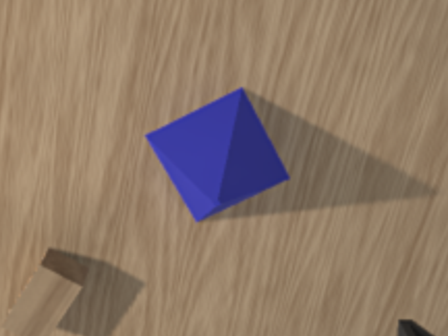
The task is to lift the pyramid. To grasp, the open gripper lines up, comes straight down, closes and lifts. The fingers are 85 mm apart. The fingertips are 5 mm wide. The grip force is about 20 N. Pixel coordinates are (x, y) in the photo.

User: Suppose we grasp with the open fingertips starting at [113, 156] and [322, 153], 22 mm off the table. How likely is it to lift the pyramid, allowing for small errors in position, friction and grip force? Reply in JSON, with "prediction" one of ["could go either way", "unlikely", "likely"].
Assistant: {"prediction": "could go either way"}
